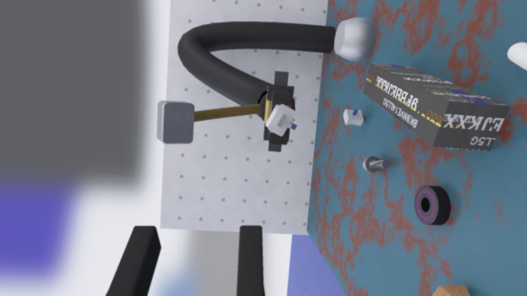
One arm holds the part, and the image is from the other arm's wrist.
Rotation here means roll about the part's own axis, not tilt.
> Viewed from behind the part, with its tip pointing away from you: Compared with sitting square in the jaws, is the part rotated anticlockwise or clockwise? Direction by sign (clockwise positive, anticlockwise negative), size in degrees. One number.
-24
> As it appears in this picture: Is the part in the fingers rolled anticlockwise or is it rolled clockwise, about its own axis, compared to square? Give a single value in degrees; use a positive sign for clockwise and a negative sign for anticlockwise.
24
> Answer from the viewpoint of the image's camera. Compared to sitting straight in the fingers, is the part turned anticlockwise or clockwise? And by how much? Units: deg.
Clockwise, 24°
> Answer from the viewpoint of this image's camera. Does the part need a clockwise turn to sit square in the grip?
No
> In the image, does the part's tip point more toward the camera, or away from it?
Toward
